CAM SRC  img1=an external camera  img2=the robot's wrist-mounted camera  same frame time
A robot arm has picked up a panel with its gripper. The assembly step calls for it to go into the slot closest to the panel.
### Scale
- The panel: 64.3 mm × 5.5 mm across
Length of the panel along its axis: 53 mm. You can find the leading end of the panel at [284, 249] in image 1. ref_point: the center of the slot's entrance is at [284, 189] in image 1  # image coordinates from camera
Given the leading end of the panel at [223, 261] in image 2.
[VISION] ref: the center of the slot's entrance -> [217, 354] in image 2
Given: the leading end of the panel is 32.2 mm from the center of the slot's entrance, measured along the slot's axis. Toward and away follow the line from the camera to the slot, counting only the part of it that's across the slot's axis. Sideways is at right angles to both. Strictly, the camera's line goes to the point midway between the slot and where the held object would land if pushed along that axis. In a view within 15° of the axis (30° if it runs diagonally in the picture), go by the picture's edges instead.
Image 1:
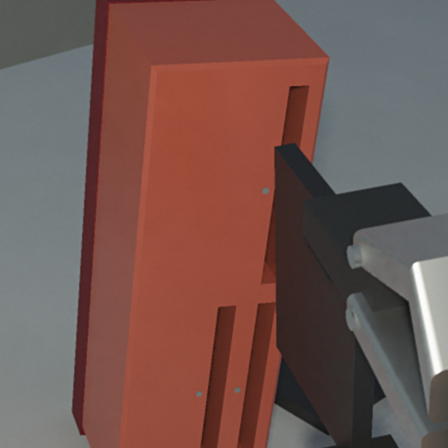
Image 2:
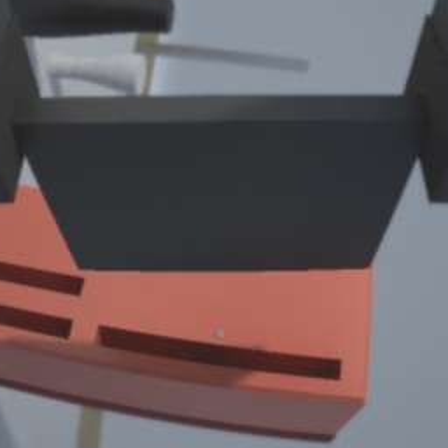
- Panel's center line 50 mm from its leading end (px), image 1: [359, 358]
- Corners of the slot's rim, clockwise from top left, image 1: [289, 86], [309, 85], [279, 282], [260, 284]
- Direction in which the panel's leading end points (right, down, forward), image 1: [-0.23, -0.55, 0.80]
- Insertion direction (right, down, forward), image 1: [-0.22, -0.54, 0.81]
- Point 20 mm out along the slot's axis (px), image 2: [216, 329]
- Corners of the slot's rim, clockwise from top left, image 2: [98, 324], [342, 359], [340, 380], [93, 344]
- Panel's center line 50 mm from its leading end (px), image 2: [221, 118]
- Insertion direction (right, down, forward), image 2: [0.00, 0.61, 0.80]
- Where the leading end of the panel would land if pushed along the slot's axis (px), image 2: [222, 313]
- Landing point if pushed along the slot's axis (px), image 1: [245, 192]

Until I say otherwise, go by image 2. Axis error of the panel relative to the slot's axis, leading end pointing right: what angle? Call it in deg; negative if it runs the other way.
+1

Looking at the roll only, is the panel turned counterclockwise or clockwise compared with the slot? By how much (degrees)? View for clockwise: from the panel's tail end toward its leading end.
Counterclockwise, 9 degrees

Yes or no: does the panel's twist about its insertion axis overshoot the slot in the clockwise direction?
No

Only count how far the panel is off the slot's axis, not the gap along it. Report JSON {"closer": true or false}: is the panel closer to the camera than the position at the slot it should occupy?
{"closer": false}

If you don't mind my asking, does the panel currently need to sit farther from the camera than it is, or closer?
closer

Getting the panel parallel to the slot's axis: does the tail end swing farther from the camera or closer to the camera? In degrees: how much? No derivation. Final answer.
0 degrees
